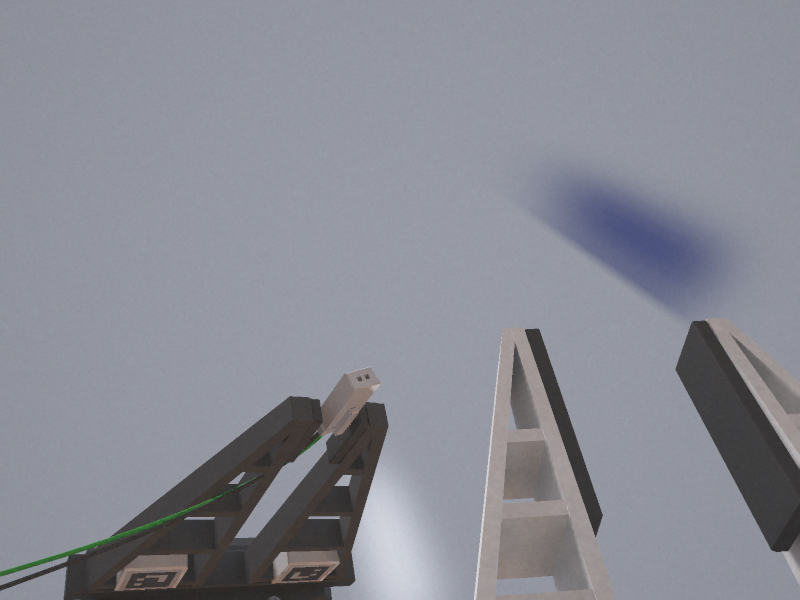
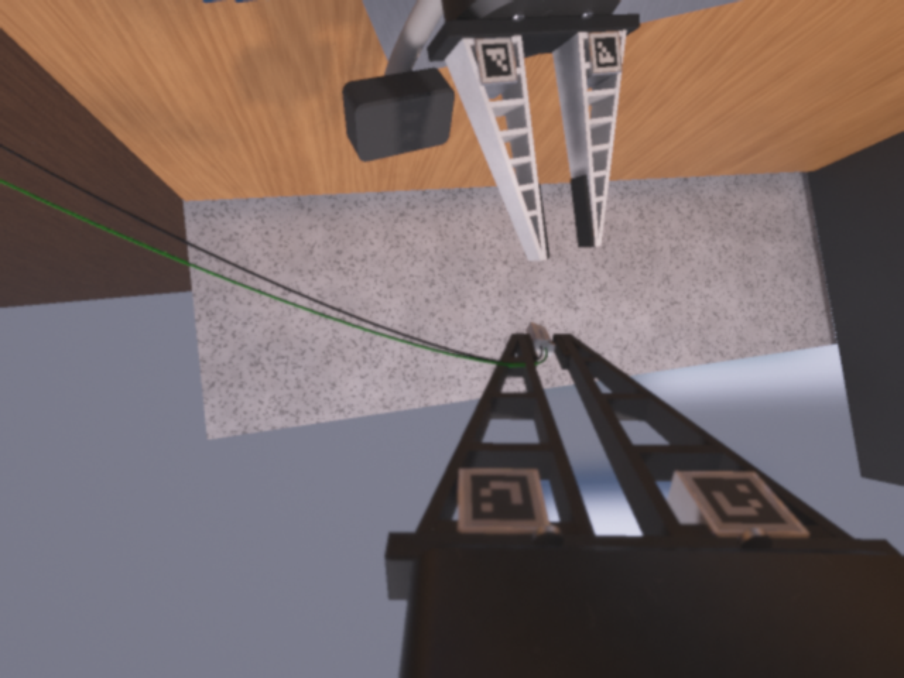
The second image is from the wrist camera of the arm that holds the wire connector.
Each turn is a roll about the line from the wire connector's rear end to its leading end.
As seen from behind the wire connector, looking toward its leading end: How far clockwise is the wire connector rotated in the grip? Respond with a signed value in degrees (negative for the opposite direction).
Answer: +21.6
